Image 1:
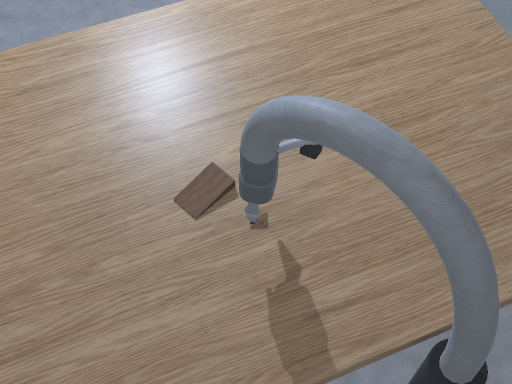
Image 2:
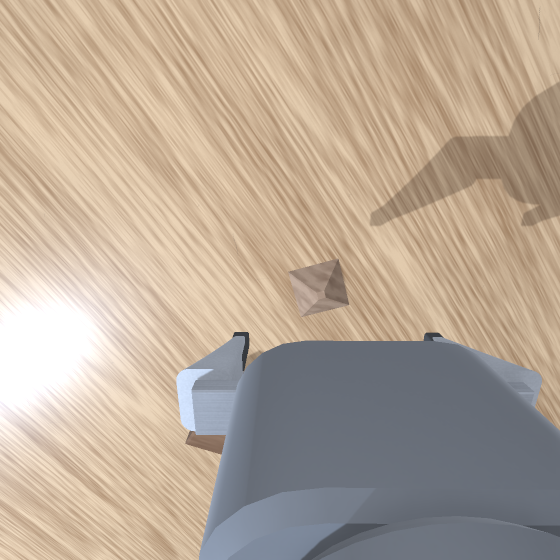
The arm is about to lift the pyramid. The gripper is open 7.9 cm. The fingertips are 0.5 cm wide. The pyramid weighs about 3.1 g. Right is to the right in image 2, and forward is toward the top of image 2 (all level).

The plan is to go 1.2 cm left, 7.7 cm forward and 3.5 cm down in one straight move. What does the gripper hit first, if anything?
Nothing
